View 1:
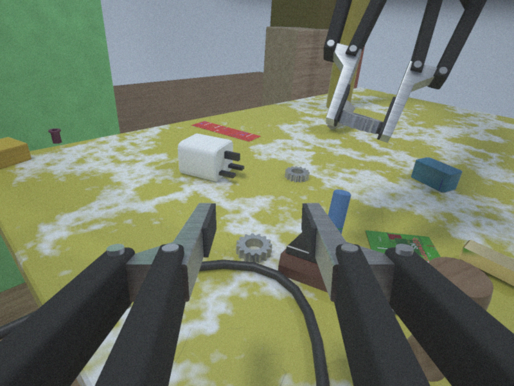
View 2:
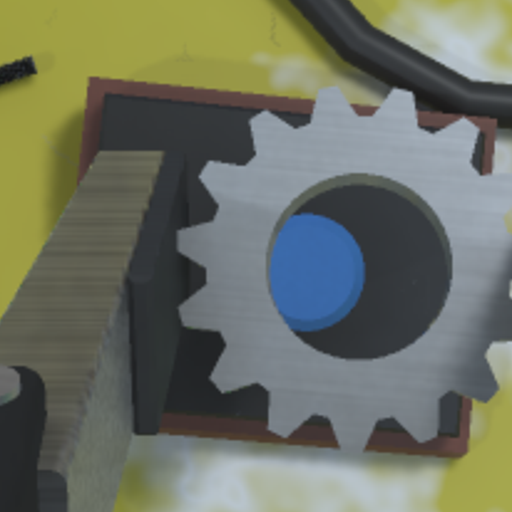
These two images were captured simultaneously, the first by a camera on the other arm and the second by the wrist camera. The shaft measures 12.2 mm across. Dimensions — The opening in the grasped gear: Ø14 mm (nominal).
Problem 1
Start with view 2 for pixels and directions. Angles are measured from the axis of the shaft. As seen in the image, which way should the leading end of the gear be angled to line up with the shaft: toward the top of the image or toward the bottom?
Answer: top

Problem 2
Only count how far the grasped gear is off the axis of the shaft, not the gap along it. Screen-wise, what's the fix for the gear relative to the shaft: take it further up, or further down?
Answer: Take it further down on the screen.

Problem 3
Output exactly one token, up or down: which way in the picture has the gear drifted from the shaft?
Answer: up

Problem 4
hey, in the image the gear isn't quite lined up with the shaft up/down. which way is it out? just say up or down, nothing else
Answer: up

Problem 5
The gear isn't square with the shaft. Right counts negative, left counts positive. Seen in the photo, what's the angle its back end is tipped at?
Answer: 6.6°

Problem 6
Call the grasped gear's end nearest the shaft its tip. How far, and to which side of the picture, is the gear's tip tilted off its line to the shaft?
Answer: 6.6° to the right
